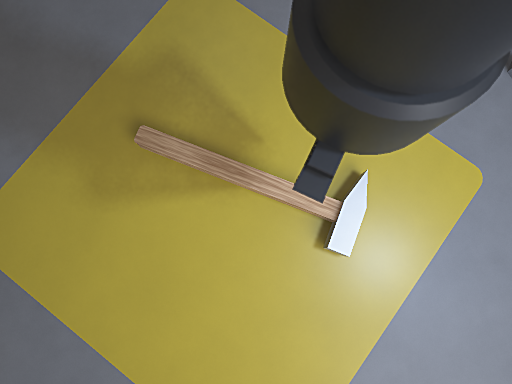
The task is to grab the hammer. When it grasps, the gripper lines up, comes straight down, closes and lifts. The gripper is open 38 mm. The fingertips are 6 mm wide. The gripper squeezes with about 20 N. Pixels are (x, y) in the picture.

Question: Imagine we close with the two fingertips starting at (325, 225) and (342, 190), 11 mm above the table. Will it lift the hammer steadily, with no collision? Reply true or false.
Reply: true
